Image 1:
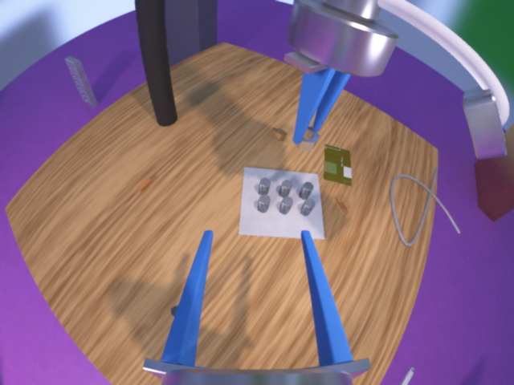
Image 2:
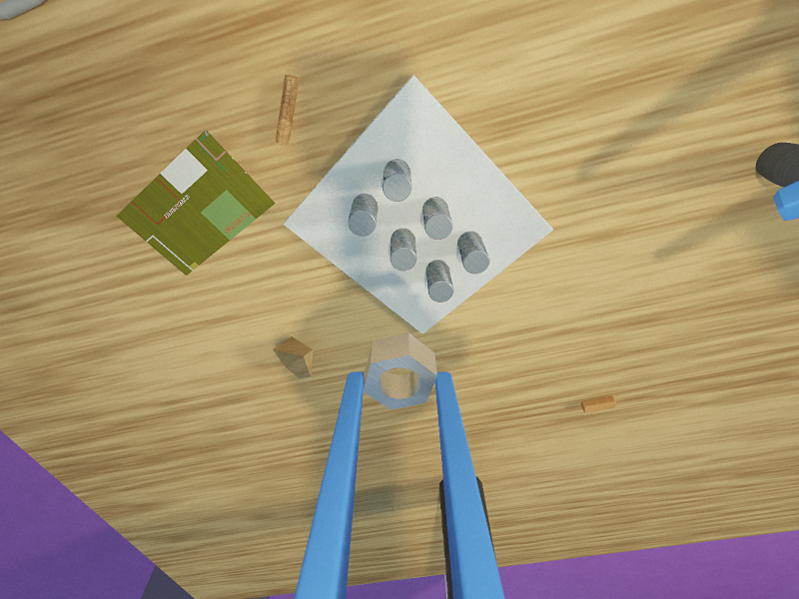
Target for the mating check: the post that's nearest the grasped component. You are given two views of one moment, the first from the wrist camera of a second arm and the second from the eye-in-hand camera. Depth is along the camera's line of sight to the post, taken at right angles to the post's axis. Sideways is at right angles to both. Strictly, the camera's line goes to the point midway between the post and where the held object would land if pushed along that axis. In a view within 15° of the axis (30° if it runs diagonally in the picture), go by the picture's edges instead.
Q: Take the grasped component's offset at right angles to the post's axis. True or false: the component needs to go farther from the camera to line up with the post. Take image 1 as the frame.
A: False
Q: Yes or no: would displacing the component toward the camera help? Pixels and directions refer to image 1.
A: Yes
